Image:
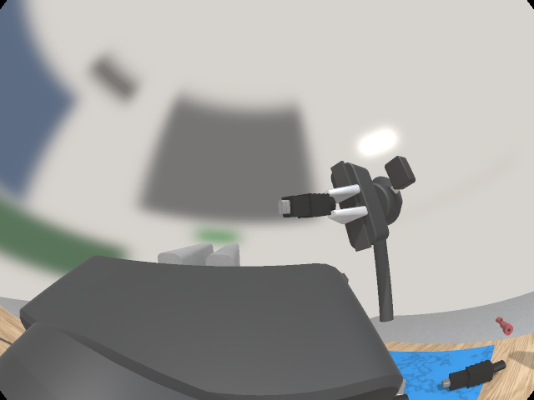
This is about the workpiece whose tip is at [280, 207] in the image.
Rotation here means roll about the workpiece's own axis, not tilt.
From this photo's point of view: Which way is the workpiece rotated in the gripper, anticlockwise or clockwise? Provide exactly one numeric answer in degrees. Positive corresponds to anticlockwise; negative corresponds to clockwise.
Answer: -17
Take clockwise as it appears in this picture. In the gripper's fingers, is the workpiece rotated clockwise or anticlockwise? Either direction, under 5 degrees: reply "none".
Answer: Clockwise
